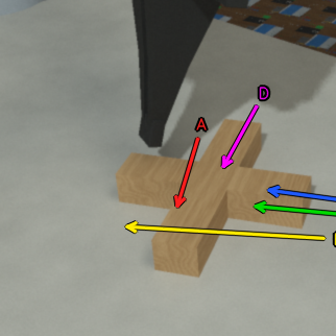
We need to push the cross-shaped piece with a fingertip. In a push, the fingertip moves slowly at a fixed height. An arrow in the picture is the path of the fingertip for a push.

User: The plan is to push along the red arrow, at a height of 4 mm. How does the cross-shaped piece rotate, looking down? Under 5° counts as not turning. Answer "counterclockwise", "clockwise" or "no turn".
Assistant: counterclockwise
